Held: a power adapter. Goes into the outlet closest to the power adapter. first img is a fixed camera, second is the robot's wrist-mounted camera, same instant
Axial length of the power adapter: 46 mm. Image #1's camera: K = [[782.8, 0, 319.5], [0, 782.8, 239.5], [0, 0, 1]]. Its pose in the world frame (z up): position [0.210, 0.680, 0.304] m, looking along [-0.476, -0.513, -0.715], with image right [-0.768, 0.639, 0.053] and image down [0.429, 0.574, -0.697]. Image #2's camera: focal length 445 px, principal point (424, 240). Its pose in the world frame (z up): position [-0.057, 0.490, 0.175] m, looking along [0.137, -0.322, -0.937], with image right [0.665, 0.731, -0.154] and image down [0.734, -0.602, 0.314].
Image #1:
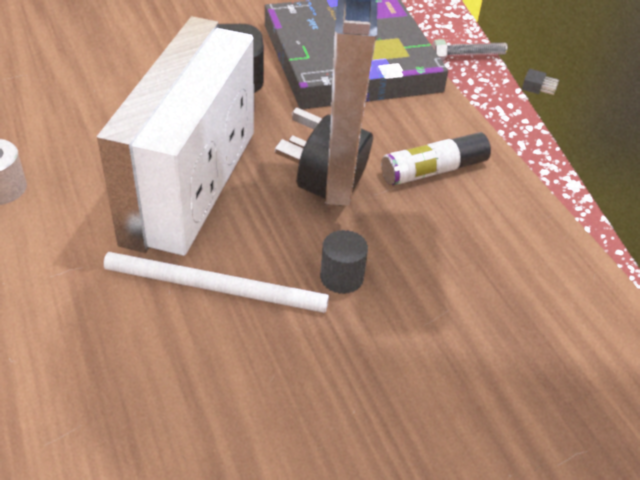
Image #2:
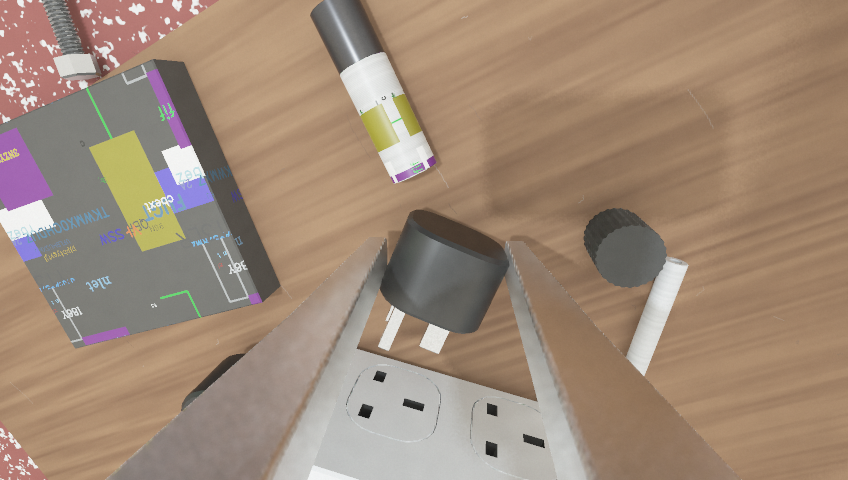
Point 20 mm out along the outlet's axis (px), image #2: (406, 358)
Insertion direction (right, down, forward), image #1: [-0.96, -0.23, 0.15]
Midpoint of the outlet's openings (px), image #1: (236, 127)
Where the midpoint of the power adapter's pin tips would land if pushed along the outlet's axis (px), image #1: (236, 127)
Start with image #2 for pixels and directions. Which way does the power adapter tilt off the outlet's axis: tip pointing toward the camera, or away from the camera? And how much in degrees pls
6 deg toward
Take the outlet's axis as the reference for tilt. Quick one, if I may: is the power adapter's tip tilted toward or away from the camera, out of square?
Toward
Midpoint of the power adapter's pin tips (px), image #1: (283, 137)
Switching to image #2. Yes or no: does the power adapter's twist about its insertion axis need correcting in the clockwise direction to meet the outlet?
Yes
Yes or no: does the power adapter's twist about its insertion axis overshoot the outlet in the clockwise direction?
No
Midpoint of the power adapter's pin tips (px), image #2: (410, 341)
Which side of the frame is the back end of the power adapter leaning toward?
Right
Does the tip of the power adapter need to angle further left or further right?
Further right
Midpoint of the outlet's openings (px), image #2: (395, 399)
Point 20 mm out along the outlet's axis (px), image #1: (270, 134)
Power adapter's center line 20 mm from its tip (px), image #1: (315, 151)
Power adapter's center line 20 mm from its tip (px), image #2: (431, 296)
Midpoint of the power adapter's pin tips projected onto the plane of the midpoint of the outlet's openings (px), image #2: (395, 399)
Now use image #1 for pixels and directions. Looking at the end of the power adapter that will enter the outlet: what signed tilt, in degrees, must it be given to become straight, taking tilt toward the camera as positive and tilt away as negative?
3°
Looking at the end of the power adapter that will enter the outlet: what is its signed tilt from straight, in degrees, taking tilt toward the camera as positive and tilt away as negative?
-3°
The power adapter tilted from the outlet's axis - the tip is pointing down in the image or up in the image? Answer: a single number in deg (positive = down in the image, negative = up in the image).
-11
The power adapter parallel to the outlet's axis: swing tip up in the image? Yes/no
No
